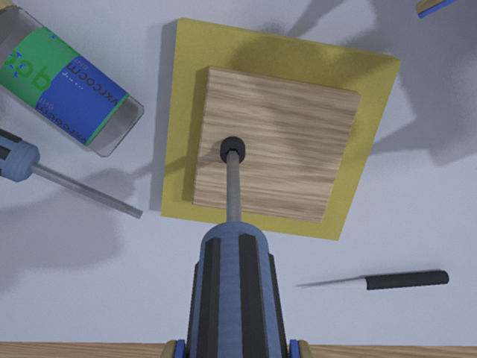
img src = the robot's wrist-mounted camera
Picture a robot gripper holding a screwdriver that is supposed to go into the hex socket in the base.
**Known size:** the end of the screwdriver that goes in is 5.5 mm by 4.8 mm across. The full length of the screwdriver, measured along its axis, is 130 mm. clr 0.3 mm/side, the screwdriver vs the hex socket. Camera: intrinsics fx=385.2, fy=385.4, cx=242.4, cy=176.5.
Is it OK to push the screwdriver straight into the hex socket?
Not yet. Swing the screwdriver's tail end 2 degrees nearer to the camera, pivoting on its tip. Roll it 10 degrees clockwise, as seen from its tail end. Then push it straight in.
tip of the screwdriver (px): (232, 155)
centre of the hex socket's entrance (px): (232, 154)
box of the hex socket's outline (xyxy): [226, 148, 238, 159]
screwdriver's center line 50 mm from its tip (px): (233, 219)
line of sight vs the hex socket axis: 24 degrees
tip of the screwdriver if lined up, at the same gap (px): (232, 155)
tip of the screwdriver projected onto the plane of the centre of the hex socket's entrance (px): (232, 154)
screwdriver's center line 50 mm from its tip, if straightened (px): (230, 214)
